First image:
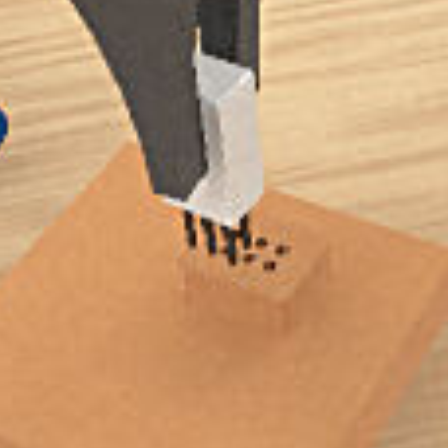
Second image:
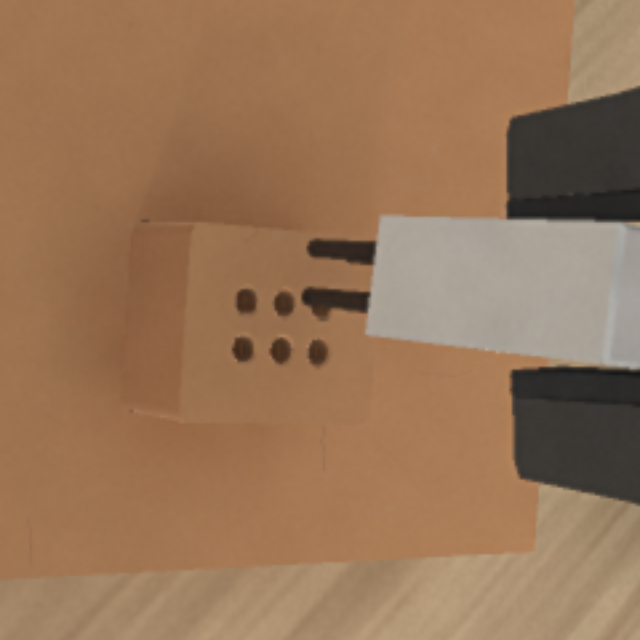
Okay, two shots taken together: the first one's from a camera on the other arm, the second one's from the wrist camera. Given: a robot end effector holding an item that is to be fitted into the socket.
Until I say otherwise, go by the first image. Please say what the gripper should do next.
Roll the item 3° counterclockwise, as seen from its rear end. Move the item 5 mm right and 1 mm farther from the camera. Then push it straight in.

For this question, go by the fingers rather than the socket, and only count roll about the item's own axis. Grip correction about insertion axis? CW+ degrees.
-8°

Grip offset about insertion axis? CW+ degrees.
+8°
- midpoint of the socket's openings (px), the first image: (254, 249)
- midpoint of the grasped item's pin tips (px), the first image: (219, 245)
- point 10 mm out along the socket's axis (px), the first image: (249, 199)
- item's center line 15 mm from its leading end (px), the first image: (209, 164)
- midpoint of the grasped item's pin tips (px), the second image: (348, 277)
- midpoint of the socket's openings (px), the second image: (284, 327)
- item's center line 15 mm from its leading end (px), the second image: (495, 289)
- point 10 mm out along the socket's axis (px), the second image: (372, 336)
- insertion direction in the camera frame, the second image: [-0.54, -0.06, 0.84]
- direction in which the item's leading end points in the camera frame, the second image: [-0.54, -0.08, 0.84]
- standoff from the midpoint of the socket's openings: 3 mm
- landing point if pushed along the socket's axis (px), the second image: (321, 276)
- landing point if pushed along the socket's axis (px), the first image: (221, 260)
